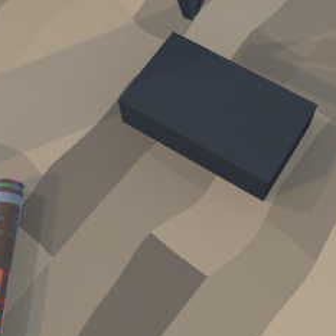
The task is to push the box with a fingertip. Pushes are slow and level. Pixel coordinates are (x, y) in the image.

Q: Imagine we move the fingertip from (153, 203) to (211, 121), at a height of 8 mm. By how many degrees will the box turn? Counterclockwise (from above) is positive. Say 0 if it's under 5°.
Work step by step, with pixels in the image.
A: In the image, it goes mostly up.
The center of mass is at (216, 113).
The push's line passes through the center of mass.
Pushing up, through the center of mass, slides it with almost no turn.
Answer: 0
